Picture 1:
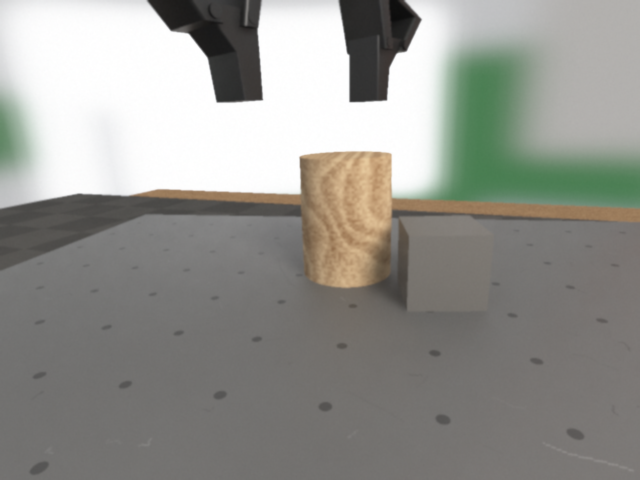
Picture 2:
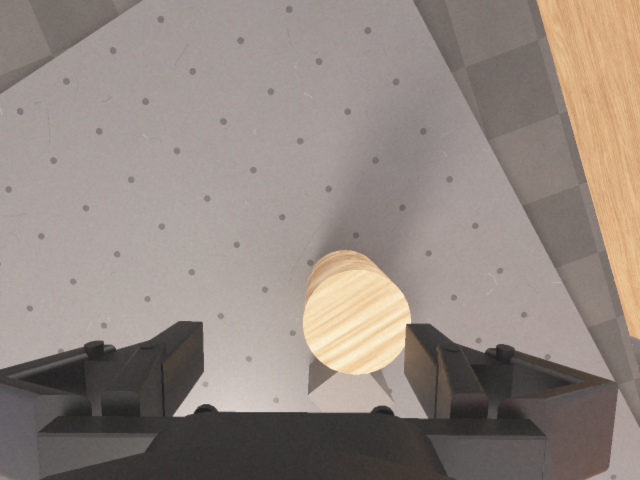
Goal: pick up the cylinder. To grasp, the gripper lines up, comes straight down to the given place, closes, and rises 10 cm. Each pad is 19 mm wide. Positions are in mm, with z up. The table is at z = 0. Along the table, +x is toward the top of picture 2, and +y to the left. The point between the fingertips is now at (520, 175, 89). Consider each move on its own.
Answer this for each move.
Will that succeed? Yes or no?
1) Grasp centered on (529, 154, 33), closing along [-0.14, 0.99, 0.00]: Yes
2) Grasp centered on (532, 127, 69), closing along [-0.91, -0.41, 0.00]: No
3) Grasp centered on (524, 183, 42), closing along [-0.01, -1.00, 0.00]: No
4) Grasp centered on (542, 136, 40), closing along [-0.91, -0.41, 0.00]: No
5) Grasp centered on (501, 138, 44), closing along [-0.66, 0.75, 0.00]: No
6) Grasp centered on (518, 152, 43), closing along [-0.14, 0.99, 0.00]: Yes
